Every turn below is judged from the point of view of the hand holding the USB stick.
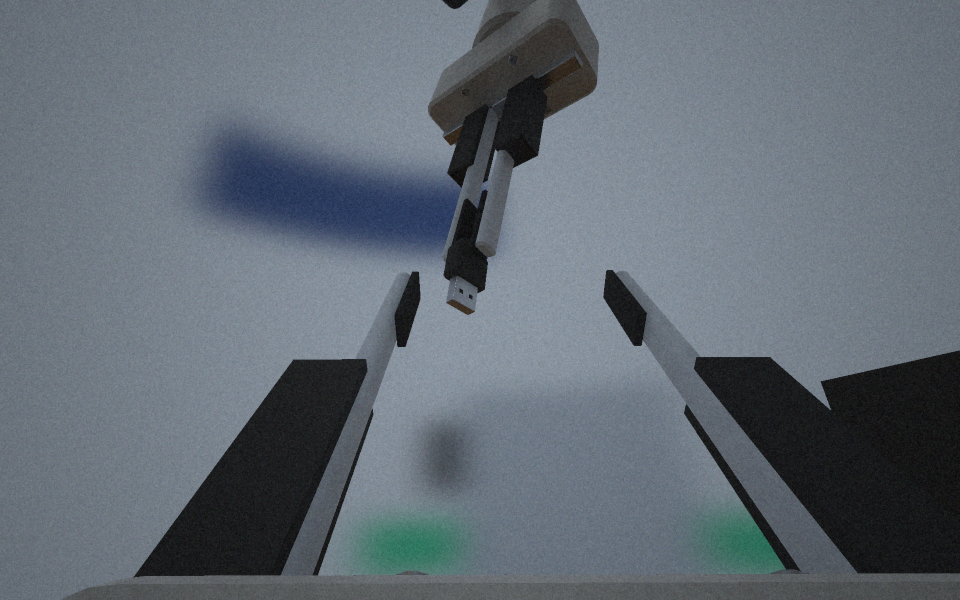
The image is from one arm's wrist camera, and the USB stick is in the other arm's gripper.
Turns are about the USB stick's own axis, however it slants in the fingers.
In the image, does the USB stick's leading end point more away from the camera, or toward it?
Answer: toward

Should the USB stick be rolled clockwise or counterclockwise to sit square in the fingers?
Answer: counterclockwise
